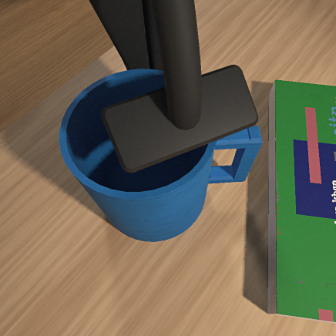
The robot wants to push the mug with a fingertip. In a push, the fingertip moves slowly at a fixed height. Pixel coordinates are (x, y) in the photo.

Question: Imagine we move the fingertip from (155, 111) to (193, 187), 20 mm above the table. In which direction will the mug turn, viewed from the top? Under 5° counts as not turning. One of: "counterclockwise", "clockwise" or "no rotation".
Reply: clockwise
